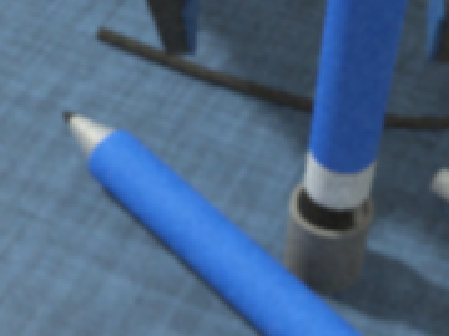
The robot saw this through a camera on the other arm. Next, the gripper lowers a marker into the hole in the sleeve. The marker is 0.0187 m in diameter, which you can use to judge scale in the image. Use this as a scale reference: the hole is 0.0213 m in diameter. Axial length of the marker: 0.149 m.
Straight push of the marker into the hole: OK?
Yes. It's lined up and straight, so slide it straight in.
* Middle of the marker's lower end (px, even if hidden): (337, 186)
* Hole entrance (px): (332, 204)
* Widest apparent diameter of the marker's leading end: 58 px
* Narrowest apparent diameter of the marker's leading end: 42 px
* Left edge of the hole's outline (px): (296, 199)
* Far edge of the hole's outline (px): (336, 178)
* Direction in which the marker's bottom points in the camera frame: [-0.05, 0.61, 0.79]
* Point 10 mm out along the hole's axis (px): (335, 181)
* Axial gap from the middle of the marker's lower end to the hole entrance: 8.6 mm
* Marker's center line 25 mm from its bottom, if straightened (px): (347, 123)
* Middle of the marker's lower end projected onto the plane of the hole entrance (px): (334, 206)
